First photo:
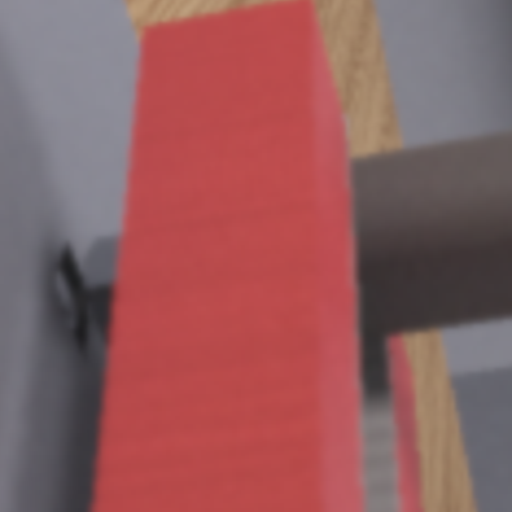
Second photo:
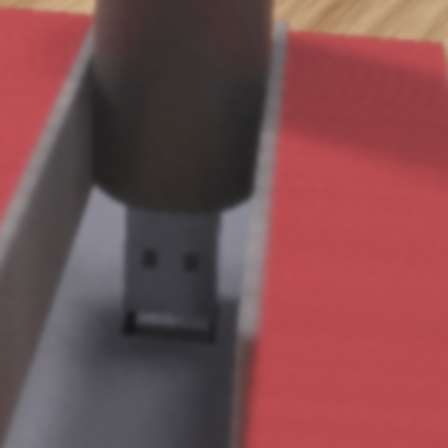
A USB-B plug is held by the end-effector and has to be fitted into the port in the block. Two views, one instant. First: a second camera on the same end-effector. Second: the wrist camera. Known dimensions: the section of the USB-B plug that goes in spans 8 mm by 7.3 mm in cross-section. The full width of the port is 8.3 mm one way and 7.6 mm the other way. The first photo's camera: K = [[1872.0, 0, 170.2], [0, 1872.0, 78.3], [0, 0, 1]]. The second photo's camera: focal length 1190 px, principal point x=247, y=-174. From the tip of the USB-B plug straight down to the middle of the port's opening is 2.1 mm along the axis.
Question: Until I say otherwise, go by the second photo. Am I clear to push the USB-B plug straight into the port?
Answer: Yes. It's lined up and straight, so push it straight in.
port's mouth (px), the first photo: x=74, y=294
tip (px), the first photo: x=98, y=290
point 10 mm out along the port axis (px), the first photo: x=187, y=276
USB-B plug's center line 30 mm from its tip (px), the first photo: x=447, y=234
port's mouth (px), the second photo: x=173, y=310
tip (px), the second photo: x=173, y=289
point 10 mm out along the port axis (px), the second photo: x=176, y=213
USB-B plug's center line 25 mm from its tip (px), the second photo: x=184, y=34
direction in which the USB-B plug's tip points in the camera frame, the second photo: [-0.05, 0.96, 0.28]
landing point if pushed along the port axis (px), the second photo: x=173, y=310
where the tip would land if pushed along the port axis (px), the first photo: x=74, y=294
